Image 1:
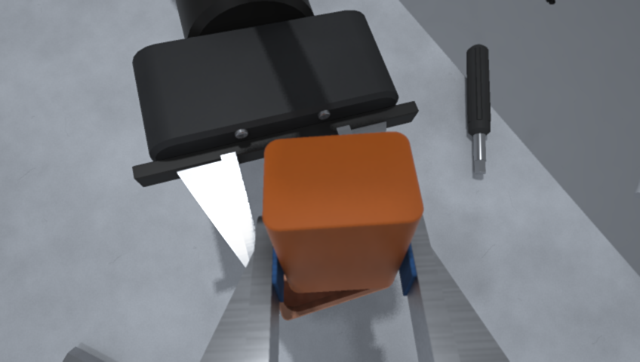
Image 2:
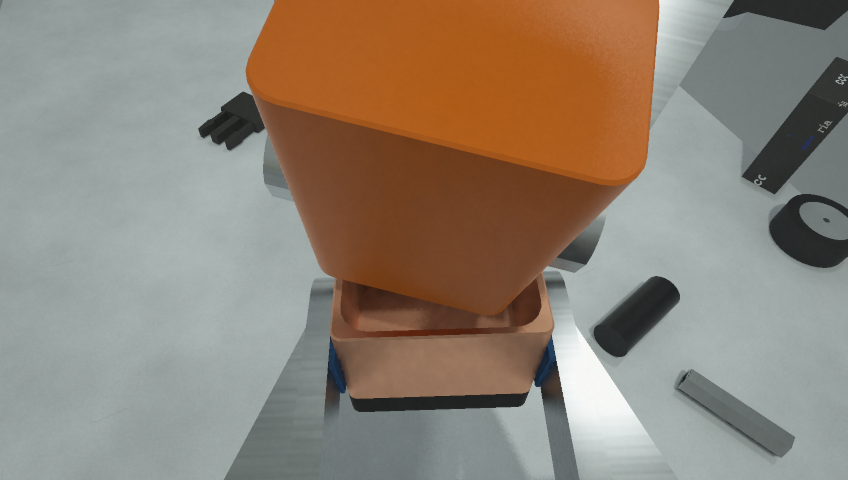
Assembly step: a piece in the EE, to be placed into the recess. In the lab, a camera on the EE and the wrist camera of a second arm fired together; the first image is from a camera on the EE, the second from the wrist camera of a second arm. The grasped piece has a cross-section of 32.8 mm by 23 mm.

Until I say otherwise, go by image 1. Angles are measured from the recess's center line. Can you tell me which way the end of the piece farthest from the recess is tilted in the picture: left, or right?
Left

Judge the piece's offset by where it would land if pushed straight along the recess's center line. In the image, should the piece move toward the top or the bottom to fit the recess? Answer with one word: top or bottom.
bottom

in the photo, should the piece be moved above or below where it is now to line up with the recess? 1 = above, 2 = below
2

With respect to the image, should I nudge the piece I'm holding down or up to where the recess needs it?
down

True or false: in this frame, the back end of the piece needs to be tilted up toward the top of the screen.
False

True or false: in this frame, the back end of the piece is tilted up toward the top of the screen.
True

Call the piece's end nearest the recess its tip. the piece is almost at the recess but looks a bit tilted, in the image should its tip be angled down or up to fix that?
its tip should be angled up.

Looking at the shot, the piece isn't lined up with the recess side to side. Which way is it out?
Right

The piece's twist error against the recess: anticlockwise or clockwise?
The twist error is clockwise.

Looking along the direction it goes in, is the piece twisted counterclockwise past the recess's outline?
No.

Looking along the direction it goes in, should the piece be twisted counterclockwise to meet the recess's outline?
Yes.
